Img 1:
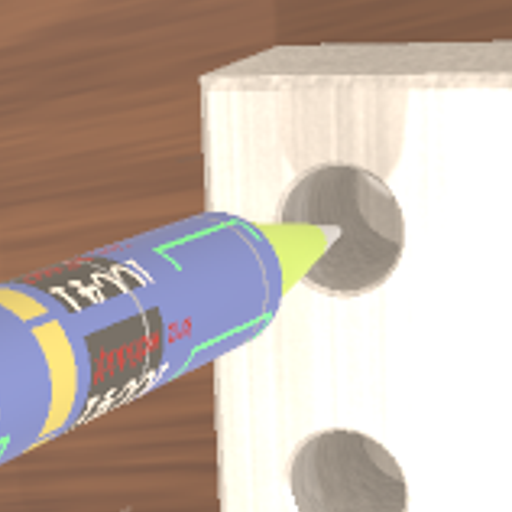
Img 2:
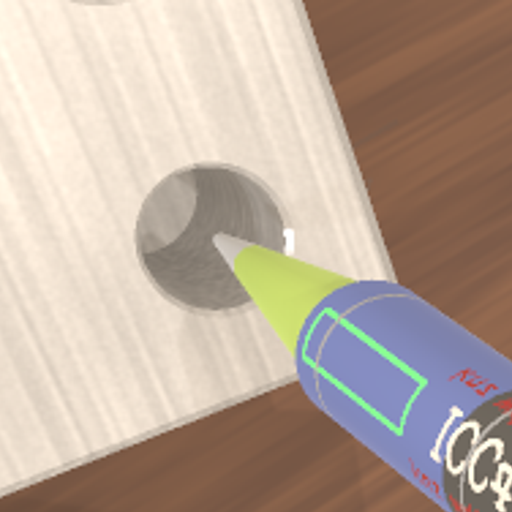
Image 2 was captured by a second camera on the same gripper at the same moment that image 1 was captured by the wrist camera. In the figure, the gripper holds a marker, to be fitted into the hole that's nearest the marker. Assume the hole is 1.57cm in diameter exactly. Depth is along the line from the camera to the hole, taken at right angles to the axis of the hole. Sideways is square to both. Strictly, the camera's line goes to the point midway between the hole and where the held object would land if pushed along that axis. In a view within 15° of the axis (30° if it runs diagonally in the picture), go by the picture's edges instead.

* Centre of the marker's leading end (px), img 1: [335, 231]
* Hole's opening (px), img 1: [338, 230]
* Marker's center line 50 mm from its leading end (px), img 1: [159, 305]
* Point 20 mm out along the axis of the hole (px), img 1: [273, 269]
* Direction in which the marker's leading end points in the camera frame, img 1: [0.55, -0.25, 0.80]
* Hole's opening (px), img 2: [216, 241]
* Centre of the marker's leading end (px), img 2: [220, 239]
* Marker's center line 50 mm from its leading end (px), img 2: [442, 407]
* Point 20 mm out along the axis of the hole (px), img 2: [296, 288]
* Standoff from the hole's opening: 0.2 mm
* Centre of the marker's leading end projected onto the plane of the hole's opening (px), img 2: [219, 239]
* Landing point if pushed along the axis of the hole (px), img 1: [336, 231]
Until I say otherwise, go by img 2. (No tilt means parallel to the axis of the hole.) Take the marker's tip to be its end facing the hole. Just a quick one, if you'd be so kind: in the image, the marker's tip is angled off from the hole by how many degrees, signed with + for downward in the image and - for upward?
-3°
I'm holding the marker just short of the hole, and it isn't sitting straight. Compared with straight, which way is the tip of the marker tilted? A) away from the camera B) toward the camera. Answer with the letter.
B
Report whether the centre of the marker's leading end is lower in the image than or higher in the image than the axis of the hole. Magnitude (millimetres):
Higher, 0.3 mm
